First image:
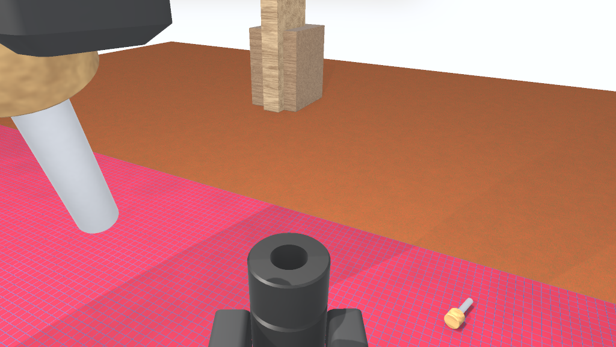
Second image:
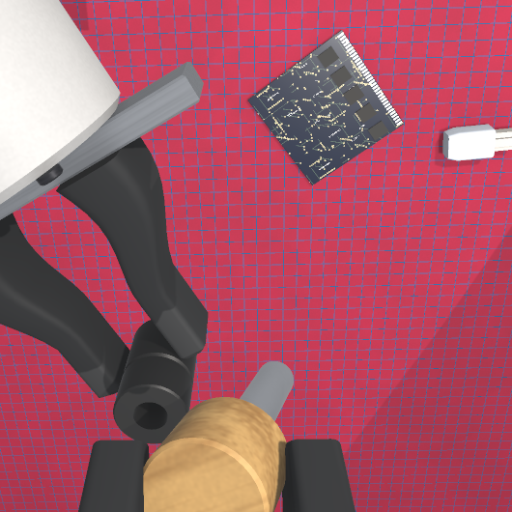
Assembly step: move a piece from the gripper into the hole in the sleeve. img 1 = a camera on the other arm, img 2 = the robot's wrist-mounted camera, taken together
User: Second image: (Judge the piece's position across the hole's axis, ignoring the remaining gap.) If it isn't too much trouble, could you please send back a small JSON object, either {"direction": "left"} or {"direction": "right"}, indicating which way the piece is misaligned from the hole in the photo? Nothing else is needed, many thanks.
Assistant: {"direction": "right"}

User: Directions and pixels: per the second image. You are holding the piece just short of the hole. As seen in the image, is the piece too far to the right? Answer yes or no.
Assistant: Yes

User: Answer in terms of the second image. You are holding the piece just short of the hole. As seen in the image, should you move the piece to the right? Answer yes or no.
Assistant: No

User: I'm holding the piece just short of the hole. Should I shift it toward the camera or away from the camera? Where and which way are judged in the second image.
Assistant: I should shift it away from the camera.

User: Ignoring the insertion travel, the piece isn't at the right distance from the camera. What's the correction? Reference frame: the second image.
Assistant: Move it farther from the camera.

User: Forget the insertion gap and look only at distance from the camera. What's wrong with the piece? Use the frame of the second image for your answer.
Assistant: Too close to the camera.

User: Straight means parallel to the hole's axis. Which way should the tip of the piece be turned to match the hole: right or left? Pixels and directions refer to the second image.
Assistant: Left

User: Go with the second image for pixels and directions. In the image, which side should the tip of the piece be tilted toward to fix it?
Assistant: Left

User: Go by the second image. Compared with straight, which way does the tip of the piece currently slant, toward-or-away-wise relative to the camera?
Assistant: Away from the camera

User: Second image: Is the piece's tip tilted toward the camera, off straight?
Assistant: No.

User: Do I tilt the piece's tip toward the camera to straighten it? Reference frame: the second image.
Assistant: Yes.
